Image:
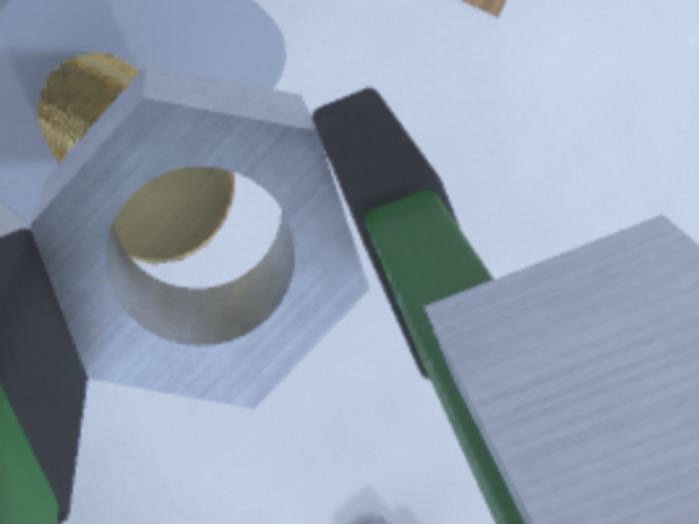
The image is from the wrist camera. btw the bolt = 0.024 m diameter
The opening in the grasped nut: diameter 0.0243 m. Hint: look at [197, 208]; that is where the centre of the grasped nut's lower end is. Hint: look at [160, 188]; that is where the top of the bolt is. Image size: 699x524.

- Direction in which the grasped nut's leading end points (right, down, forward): [0.00, -0.21, 0.98]
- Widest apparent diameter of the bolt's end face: 147 px
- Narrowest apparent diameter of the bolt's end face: 140 px
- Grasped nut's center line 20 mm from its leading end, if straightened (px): [228, 243]

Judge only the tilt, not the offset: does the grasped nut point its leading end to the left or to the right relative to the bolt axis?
Right

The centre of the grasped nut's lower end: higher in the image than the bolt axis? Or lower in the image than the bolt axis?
Lower

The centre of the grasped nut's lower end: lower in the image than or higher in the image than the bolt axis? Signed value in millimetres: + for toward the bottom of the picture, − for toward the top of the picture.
1.4

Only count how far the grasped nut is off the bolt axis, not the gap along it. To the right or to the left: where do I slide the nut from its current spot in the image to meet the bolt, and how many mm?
To the left, 4.0 mm
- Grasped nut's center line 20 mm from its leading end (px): [200, 256]
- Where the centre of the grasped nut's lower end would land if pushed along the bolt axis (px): [186, 196]

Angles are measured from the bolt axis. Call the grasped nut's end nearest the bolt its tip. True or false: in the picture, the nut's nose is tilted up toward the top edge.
True
